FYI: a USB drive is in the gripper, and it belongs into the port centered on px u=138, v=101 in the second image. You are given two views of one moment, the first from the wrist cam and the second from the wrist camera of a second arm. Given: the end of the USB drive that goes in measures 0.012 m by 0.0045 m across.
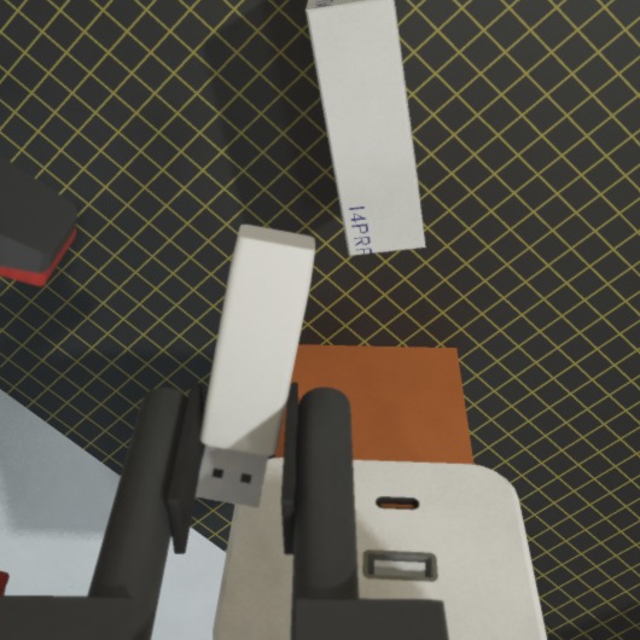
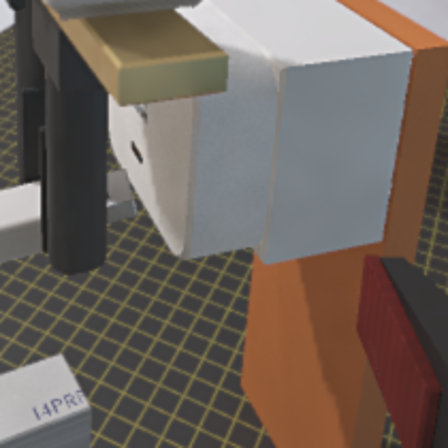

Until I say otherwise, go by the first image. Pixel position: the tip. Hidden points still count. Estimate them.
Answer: (227, 496)
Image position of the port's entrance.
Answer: (399, 565)
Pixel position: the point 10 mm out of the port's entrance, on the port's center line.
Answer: (400, 527)
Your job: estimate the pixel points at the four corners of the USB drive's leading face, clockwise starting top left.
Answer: (197, 484), (259, 495), (258, 508), (195, 497)
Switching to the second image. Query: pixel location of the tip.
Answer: (131, 191)
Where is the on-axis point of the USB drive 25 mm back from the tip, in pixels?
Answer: (20, 220)
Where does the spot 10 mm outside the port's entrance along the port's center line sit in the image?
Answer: (101, 106)
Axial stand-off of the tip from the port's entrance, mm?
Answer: 13.4 mm
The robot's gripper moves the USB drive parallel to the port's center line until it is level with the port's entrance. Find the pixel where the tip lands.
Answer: (188, 181)
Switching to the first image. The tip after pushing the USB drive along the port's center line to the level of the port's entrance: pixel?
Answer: (232, 546)
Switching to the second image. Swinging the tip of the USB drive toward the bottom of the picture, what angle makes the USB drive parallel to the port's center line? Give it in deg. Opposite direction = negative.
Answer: 6
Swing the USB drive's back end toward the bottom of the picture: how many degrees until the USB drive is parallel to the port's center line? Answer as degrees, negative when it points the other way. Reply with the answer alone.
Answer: -6
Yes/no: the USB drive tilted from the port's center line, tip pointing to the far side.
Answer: No
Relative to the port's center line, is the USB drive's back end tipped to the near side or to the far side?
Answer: Far side
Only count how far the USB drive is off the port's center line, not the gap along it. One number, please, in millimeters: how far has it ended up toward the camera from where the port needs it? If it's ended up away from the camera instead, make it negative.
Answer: +25.4 mm
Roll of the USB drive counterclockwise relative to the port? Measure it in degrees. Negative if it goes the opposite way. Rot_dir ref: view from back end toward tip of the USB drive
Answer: 3
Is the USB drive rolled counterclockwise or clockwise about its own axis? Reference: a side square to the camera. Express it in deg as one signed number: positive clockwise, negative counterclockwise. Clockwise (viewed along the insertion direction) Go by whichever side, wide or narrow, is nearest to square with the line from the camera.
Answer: 35
